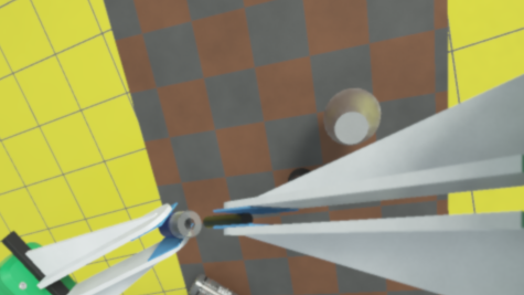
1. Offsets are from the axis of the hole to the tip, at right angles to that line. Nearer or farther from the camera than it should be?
nearer

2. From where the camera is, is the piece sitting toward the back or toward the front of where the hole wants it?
front

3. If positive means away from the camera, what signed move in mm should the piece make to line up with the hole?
+2.0 mm

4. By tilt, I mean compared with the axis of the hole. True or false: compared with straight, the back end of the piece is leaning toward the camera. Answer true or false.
true

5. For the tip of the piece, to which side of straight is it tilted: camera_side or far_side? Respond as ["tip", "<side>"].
["tip", "far_side"]

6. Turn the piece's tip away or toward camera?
toward
